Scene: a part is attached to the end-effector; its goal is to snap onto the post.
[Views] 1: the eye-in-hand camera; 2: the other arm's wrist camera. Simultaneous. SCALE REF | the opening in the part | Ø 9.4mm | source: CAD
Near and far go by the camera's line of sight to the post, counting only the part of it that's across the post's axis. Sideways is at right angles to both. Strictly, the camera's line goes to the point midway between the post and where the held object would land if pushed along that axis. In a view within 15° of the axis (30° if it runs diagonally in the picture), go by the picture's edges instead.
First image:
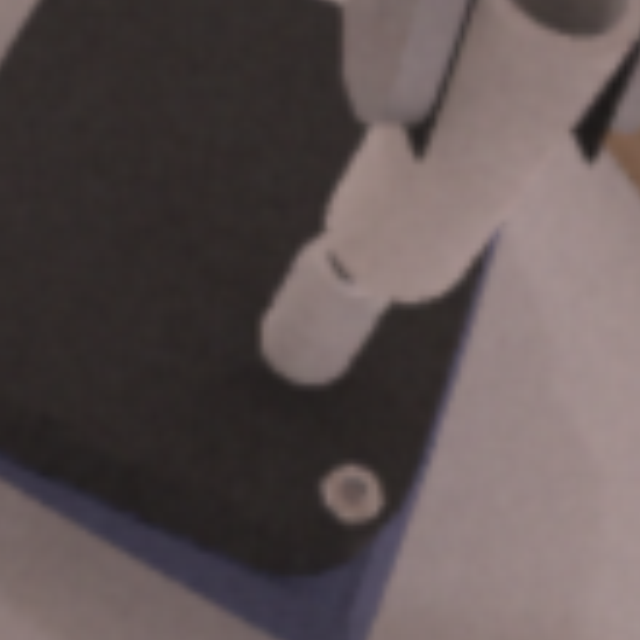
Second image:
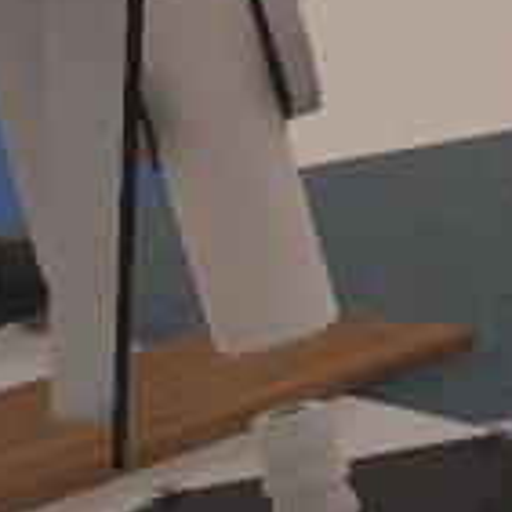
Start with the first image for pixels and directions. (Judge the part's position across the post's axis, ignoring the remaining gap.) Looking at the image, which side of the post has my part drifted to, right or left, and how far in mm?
Right, 2.0 mm

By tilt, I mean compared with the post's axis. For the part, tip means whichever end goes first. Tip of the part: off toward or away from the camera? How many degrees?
Away, 5°

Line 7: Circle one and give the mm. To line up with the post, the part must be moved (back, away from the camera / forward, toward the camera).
Back, away from the camera, 1.4 mm
